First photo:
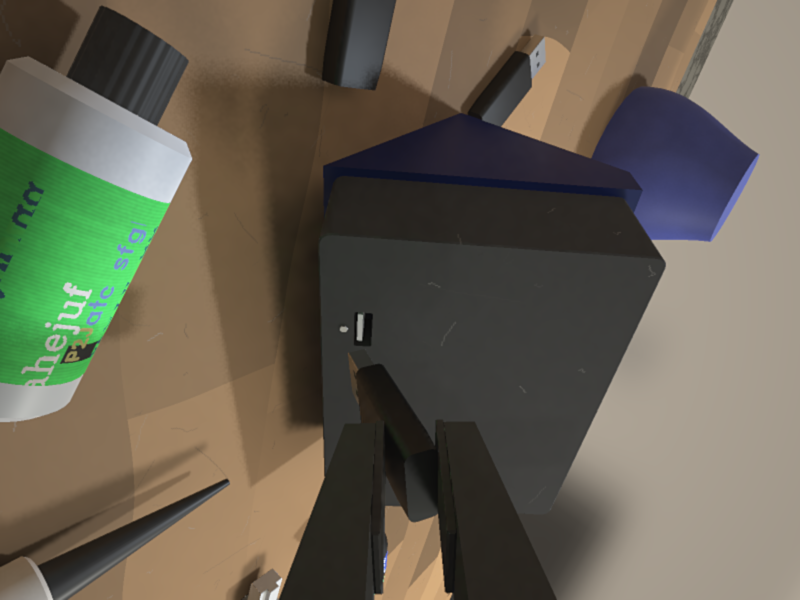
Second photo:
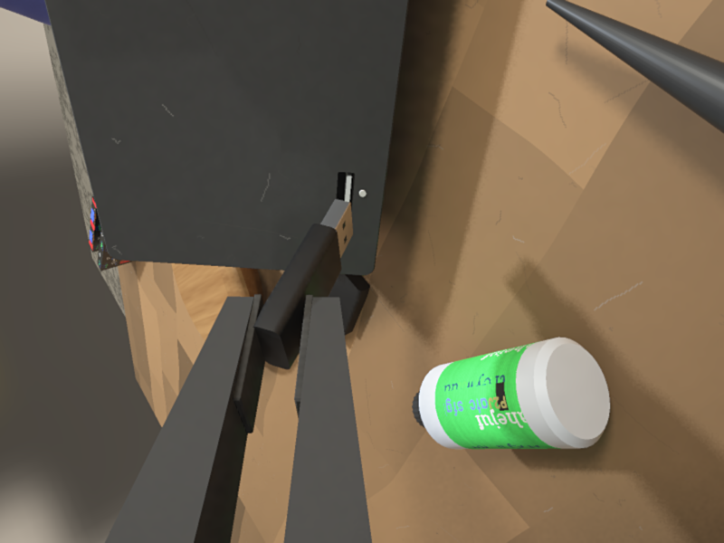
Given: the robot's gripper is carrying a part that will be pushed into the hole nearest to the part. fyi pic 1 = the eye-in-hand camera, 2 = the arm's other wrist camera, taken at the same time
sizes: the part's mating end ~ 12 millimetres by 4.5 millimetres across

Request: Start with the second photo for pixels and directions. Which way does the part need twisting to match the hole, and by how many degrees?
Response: Clockwise, 5°
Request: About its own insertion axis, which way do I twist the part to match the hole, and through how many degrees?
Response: Clockwise, through 5 degrees.
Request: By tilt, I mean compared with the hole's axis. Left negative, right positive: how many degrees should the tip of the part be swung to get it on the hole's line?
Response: -20°
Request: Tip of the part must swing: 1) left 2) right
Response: 1
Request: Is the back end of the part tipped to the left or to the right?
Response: left
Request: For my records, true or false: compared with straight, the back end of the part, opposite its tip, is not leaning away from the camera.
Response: False
